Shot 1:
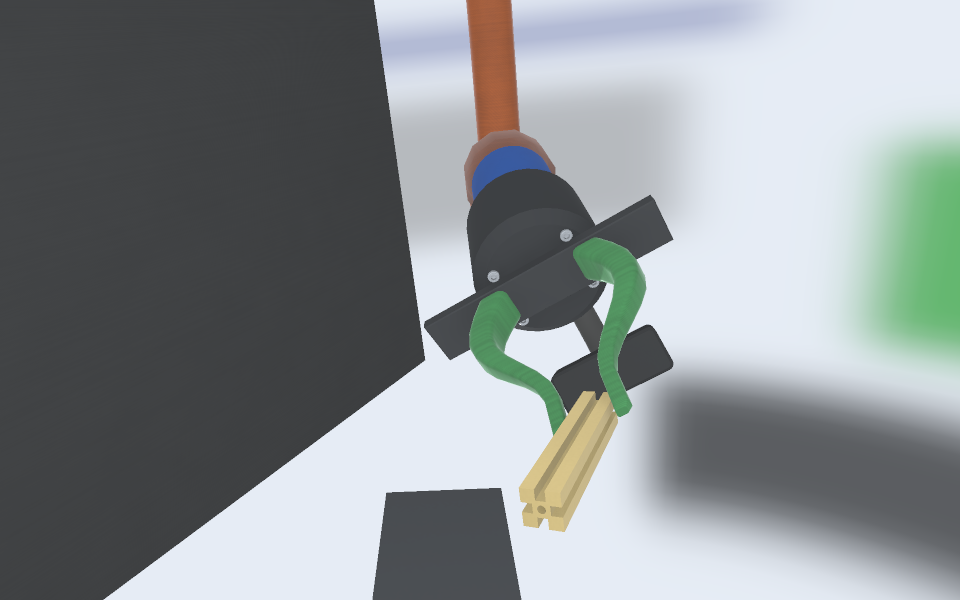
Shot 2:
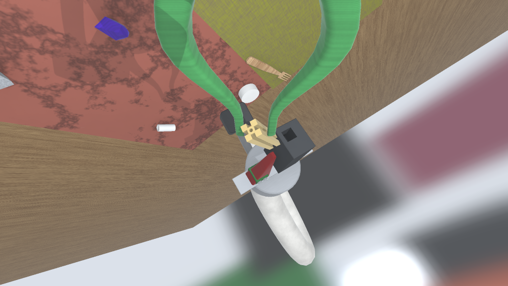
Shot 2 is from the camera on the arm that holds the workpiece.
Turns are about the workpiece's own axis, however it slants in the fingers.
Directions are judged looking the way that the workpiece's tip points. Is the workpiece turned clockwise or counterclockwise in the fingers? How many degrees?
counterclockwise, 24°

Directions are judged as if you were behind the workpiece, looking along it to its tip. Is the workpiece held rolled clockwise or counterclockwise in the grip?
counterclockwise
